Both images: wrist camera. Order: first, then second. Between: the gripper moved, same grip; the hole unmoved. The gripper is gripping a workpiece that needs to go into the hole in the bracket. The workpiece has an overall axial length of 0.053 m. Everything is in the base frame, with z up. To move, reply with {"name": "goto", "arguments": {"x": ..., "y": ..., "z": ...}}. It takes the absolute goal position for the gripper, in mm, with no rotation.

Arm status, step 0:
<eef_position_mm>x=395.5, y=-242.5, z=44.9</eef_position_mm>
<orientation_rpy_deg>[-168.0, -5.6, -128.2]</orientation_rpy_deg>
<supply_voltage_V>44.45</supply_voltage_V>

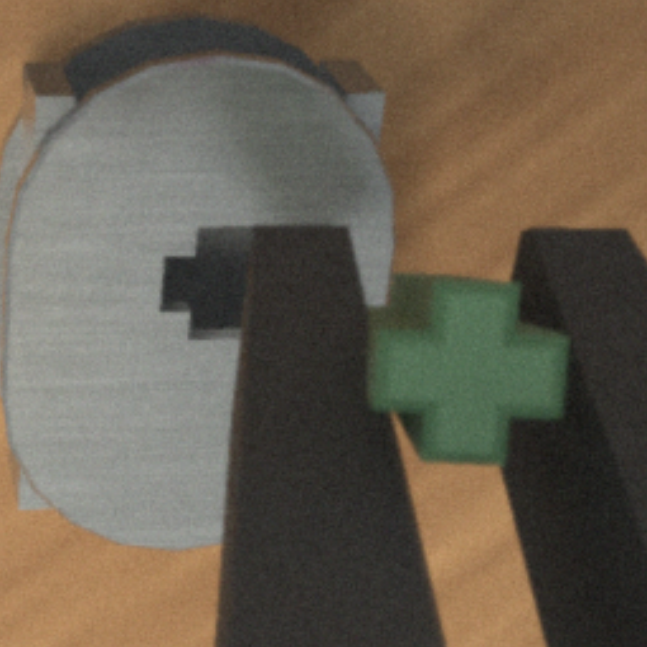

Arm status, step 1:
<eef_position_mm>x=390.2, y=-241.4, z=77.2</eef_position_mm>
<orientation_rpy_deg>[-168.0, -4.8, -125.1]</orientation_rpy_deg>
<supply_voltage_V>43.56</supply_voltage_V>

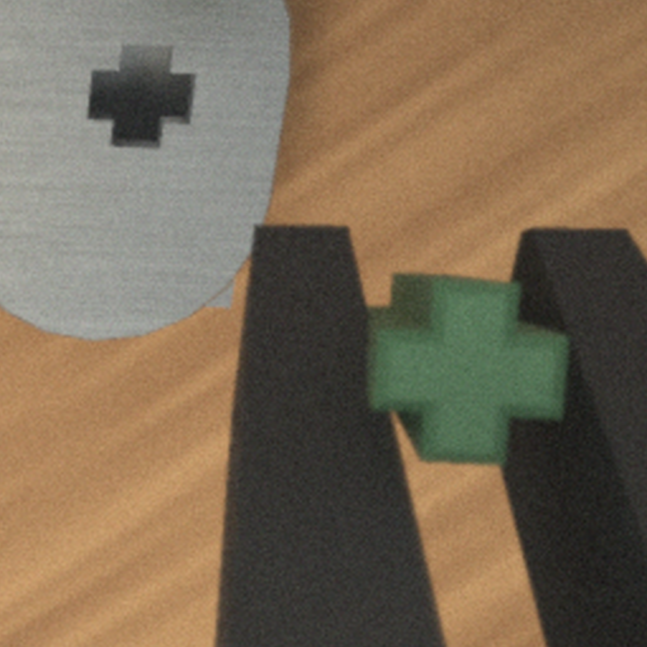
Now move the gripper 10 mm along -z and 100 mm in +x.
{"name": "goto", "arguments": {"x": 490.2, "y": -241.4, "z": 67.2}}
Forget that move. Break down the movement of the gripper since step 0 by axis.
x=-5.3, y=1.1, z=32.3
